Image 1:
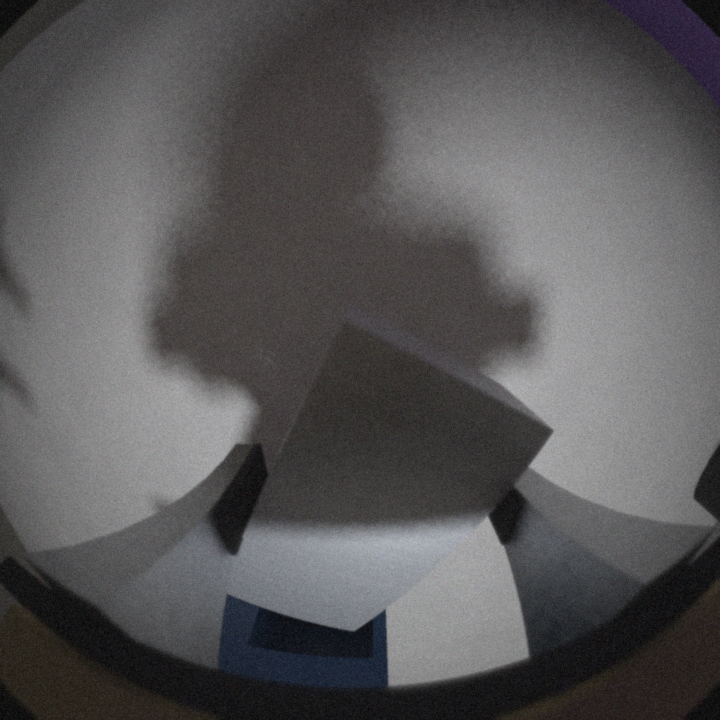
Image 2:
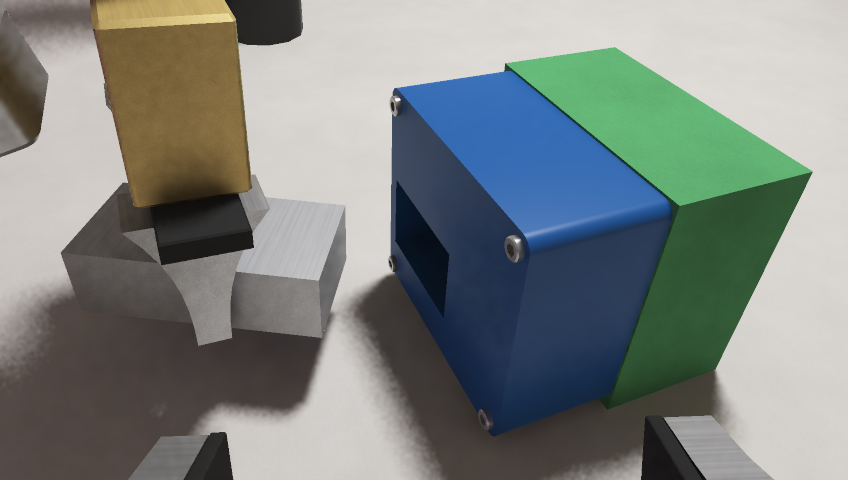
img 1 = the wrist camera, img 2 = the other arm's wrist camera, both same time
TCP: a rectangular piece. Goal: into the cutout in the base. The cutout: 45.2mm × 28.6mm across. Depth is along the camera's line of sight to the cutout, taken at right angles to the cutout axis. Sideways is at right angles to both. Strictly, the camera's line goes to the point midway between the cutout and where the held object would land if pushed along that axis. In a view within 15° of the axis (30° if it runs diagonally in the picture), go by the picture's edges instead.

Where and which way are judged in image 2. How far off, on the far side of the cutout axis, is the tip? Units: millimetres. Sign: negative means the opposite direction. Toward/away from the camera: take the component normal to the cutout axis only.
-1
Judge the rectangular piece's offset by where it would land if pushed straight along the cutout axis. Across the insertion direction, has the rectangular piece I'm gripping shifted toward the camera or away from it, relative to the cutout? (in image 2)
It has shifted toward the camera.
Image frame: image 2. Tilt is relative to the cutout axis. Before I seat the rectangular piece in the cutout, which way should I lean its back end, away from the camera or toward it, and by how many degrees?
Toward the camera, by 22 degrees.
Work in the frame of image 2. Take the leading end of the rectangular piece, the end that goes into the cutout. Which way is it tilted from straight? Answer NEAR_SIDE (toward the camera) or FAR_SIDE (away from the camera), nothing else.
NEAR_SIDE
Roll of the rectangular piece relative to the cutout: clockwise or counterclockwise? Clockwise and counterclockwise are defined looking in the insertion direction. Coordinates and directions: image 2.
counterclockwise
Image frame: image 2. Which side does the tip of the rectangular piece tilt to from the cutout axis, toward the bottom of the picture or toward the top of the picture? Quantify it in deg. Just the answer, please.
20° down
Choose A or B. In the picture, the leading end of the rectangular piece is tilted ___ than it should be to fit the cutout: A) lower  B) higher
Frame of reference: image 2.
A
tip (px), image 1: [294, 583]
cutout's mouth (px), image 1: [312, 623]
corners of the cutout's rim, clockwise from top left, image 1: [264, 589], [373, 596], [373, 658], [247, 645]
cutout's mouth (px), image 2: [419, 246]
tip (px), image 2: [334, 268]
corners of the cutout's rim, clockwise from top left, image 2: [396, 179], [449, 254], [443, 318], [395, 240]
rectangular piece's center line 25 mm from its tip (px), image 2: [260, 260]
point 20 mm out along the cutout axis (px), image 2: [365, 259]
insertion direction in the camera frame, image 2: [0.92, -0.22, 0.34]
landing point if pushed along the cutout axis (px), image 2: [420, 247]
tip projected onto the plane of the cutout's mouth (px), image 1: [309, 624]
